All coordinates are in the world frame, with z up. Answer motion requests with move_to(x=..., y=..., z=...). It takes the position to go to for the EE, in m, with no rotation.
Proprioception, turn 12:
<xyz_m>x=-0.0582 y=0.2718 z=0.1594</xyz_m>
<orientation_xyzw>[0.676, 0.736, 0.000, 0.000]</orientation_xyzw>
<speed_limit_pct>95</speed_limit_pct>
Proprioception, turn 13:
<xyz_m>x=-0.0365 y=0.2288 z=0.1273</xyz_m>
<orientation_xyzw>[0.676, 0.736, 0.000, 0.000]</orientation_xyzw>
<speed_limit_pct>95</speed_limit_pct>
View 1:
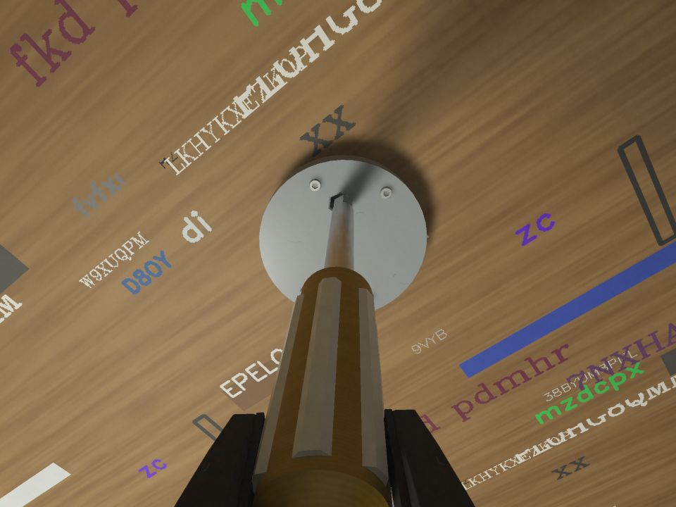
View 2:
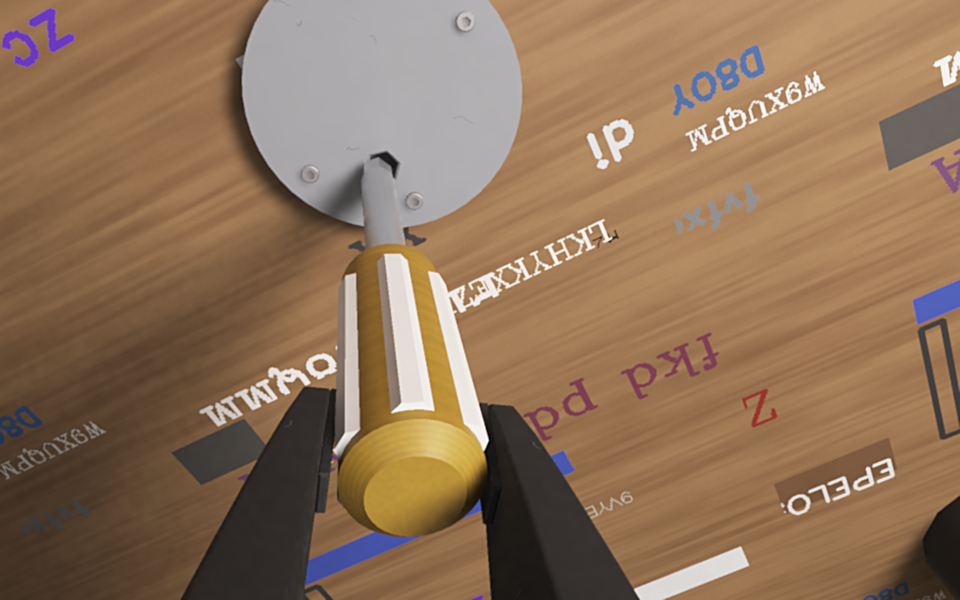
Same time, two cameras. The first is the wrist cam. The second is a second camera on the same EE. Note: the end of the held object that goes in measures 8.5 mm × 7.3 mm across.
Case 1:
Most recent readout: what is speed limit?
95%

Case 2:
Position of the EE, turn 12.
x=-0.0582 y=0.2718 z=0.1594

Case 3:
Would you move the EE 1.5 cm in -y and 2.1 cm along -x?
move_to(x=-0.0575, y=0.2138, z=0.1273)
